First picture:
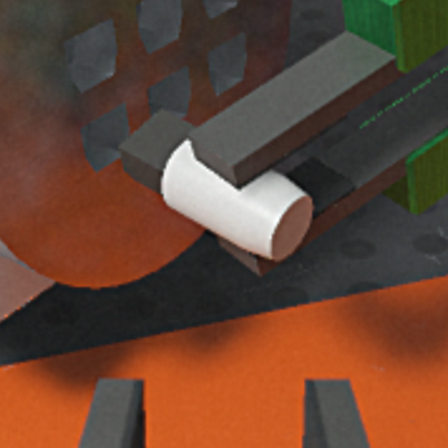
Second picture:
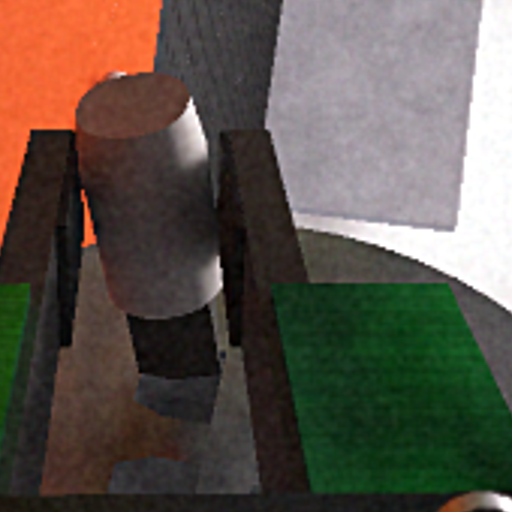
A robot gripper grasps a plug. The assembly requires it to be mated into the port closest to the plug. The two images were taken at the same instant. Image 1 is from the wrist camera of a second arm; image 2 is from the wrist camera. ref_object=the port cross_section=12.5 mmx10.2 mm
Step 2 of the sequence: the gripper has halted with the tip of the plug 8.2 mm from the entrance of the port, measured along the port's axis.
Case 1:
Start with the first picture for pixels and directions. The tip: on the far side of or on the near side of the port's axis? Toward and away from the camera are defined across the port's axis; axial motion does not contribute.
far side

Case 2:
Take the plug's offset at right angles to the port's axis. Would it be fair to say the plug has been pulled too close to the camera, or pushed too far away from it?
pushed

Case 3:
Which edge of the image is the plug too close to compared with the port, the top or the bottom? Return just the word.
top

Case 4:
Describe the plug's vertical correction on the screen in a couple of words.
Move it down

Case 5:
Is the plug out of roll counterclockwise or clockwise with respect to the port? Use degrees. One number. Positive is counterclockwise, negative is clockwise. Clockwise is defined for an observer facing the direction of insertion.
12

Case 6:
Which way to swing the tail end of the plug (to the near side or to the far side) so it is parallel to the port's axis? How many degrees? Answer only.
5° to the near side

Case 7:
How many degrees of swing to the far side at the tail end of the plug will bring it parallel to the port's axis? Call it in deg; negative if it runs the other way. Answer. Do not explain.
-5
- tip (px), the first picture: x=143, y=146
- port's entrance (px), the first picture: x=107, y=139
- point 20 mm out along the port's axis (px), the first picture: x=185, y=167
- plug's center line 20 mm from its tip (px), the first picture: x=224, y=191
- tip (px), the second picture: x=179, y=344
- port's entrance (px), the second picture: x=179, y=380
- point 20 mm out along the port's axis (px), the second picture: x=182, y=266
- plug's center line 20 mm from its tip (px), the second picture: x=154, y=218
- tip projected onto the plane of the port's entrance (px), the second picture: x=178, y=388
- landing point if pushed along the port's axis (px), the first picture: x=112, y=135

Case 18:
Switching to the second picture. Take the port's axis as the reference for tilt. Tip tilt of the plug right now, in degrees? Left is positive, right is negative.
-9°

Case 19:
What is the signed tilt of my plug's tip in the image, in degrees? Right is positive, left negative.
9°
